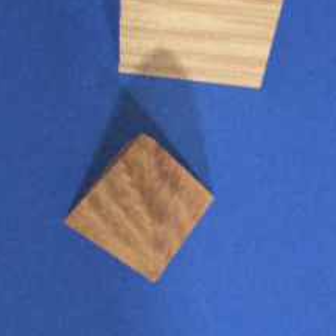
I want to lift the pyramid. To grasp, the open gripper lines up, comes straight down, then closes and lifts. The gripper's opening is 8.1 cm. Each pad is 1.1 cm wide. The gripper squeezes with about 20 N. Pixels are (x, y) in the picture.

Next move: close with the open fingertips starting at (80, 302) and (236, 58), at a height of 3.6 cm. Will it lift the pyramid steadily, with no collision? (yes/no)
no
